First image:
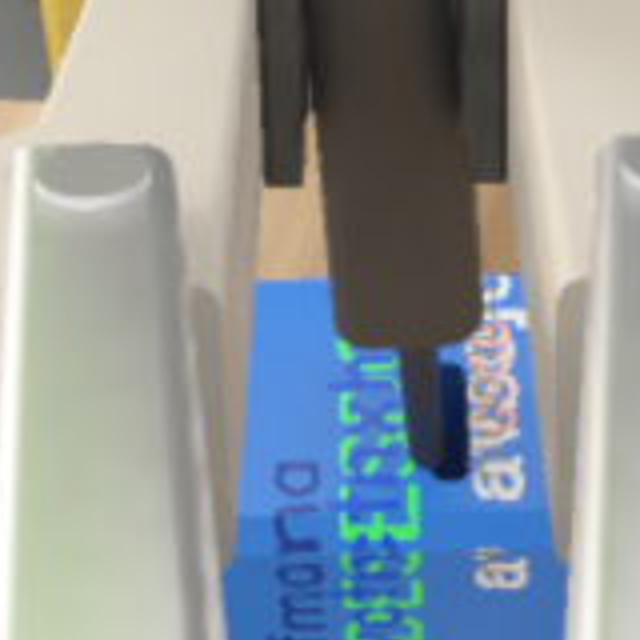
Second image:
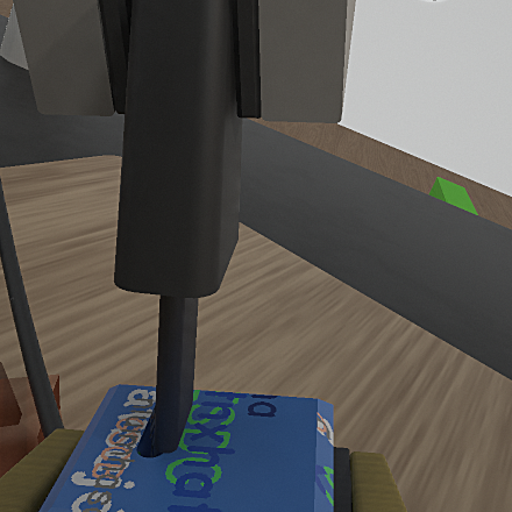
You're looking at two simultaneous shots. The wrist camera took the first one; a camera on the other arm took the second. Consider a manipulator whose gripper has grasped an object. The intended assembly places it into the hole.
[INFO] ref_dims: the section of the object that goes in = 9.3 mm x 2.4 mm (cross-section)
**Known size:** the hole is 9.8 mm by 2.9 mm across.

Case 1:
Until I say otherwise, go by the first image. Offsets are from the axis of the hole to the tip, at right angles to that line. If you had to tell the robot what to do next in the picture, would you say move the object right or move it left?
I'd say move it right.
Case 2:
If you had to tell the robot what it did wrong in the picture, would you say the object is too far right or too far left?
I'd say it's too far left.
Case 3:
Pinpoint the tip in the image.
(425, 413)
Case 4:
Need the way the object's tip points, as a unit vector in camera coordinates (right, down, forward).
[0.09, 0.75, 0.65]
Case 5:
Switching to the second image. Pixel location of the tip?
(174, 425)
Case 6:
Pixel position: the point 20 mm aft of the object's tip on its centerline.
(183, 241)
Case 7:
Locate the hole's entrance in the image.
(160, 426)
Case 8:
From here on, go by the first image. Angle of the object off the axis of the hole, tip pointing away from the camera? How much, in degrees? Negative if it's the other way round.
0
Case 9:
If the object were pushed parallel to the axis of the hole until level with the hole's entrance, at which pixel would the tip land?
(425, 418)
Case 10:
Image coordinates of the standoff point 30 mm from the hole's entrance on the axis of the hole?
(441, 114)
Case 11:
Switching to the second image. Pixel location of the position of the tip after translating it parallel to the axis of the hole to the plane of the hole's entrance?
(174, 429)
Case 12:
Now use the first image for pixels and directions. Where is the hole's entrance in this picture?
(448, 420)
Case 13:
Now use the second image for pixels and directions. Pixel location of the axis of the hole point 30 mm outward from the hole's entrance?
(157, 141)
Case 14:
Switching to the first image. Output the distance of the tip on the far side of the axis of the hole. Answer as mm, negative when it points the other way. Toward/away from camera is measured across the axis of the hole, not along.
0
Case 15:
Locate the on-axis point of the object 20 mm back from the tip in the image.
(404, 219)
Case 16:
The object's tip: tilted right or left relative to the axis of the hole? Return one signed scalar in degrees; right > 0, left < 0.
3
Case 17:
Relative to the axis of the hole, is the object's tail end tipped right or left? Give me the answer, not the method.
left
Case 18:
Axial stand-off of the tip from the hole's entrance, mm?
0 mm
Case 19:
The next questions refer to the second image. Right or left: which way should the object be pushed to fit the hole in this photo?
It should be pushed to the left.
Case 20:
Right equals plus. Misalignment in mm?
1 mm
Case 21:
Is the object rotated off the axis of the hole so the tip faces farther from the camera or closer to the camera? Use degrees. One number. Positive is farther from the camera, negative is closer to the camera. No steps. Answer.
1
